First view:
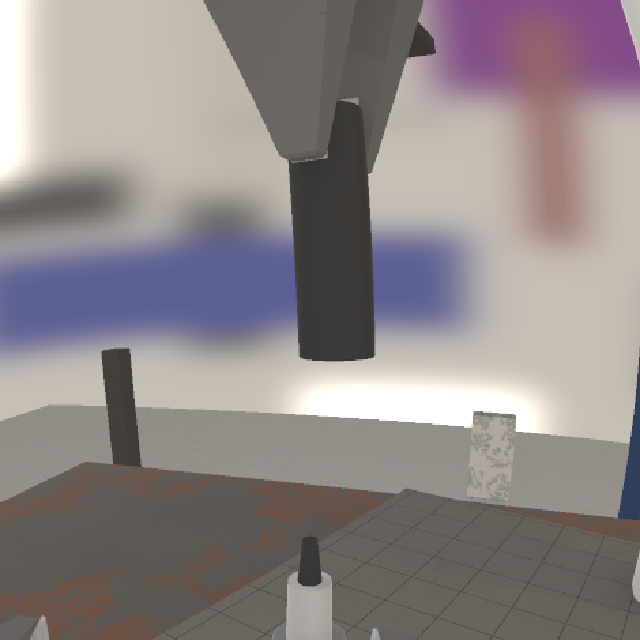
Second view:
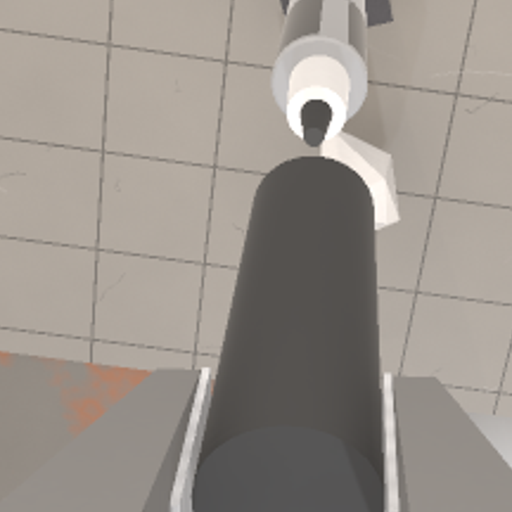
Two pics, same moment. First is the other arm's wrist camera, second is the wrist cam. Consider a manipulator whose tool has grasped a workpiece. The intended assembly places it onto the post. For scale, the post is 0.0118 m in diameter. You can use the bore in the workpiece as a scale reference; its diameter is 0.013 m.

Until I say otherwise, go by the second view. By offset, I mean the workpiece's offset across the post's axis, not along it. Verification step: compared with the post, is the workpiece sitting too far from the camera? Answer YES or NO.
NO
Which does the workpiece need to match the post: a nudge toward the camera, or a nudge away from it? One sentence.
It needs a nudge away from the camera.
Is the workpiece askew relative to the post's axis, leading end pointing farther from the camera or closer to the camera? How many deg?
closer, 1°
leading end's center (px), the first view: (337, 356)
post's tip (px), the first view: (310, 539)
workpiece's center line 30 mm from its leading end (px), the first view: (330, 208)
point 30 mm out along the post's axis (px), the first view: (308, 412)
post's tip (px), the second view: (313, 137)
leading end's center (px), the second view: (313, 210)
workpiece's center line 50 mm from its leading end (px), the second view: (288, 499)
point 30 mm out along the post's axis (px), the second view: (305, 218)
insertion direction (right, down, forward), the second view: [0.02, -0.38, 0.93]
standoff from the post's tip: 0.0426 m
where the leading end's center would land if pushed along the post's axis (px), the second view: (323, 95)
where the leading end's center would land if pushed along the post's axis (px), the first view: (336, 548)
